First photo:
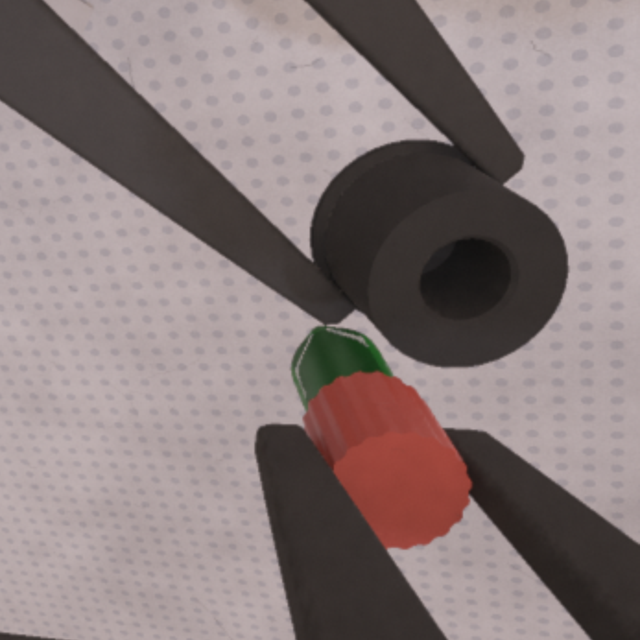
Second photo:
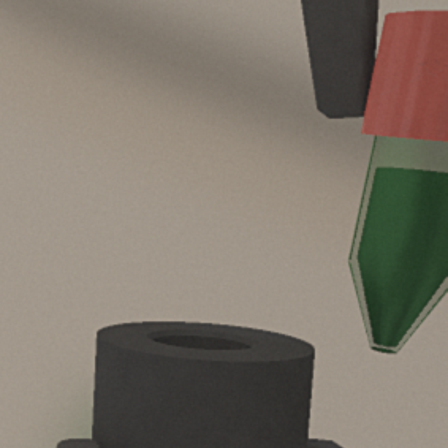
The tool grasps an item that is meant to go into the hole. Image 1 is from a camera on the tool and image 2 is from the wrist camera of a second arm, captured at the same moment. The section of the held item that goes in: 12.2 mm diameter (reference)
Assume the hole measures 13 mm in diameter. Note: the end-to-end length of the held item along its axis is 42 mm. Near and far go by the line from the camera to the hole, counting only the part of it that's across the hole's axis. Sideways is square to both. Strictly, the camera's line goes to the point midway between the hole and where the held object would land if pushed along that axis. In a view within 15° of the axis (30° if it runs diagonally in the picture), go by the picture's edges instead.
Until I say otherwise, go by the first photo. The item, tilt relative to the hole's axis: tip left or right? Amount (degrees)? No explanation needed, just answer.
Right, 4°

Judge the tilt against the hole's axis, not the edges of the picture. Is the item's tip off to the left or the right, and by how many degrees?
The right, 4°

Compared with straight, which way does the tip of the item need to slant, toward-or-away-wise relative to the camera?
Toward the camera
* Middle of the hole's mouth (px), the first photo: (467, 281)
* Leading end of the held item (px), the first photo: (320, 334)
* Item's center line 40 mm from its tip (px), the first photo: (392, 481)
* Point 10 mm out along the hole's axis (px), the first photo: (500, 309)
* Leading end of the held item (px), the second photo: (383, 350)
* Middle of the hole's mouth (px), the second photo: (201, 339)
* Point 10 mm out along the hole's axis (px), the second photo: (205, 269)
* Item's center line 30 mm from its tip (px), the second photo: (435, 119)
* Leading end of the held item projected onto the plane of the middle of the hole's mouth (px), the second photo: (383, 352)
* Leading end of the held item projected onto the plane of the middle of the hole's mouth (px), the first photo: (319, 333)
